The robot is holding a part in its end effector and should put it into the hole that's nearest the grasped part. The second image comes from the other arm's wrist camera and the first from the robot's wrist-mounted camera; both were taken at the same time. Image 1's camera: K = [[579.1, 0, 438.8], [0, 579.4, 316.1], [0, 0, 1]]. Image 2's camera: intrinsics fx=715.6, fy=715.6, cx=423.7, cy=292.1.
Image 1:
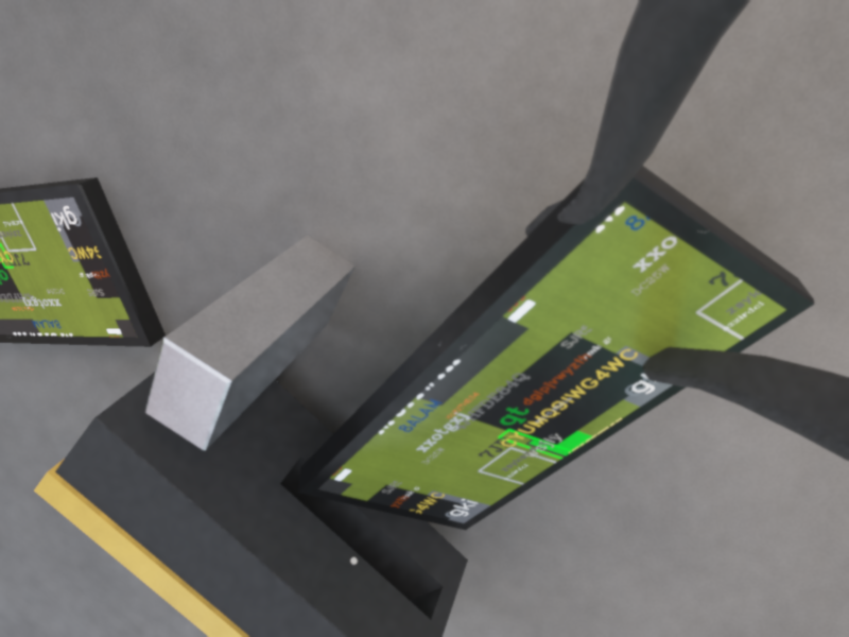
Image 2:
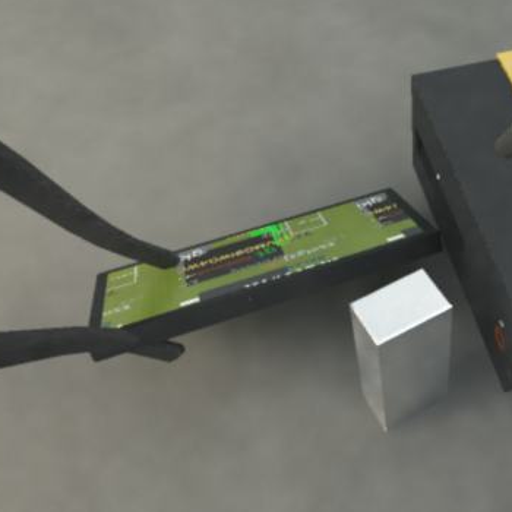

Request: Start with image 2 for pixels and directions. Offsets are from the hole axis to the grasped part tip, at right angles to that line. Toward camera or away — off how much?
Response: 3 mm away from the camera.
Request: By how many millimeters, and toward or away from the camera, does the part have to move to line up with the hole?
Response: 3 mm toward the camera.
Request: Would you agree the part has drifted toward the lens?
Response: No
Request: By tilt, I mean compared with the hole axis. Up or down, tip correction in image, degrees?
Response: Down 4°
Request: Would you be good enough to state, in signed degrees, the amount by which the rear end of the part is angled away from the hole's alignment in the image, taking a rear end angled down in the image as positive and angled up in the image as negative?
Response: +4°
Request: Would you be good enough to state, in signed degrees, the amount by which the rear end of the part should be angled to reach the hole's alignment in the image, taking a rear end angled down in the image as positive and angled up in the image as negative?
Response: -4°
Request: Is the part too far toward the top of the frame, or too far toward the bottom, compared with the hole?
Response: Too far toward the bottom
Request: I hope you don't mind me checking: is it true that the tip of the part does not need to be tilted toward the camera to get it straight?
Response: No
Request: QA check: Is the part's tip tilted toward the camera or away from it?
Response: The tip is tilted 3° away from the camera.
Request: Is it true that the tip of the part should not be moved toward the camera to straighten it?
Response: No
